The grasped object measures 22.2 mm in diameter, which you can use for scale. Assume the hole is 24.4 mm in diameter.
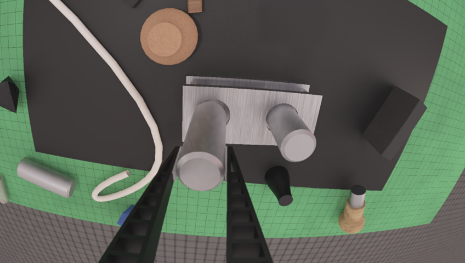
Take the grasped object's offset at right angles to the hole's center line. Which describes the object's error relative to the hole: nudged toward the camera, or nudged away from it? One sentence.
It's nudged toward the camera.
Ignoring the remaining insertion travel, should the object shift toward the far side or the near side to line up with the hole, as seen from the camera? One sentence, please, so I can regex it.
It should shift toward the far side.
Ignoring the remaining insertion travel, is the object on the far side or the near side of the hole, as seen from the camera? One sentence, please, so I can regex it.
It is on the near side.
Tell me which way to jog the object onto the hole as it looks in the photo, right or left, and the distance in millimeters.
Right, 2.0 millimeters
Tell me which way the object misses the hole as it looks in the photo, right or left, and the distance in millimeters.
Left, 2.0 millimeters
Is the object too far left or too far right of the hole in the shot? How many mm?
Left, 2.0 mm
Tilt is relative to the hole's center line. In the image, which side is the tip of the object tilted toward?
Right
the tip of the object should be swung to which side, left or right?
left
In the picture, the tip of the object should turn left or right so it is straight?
left
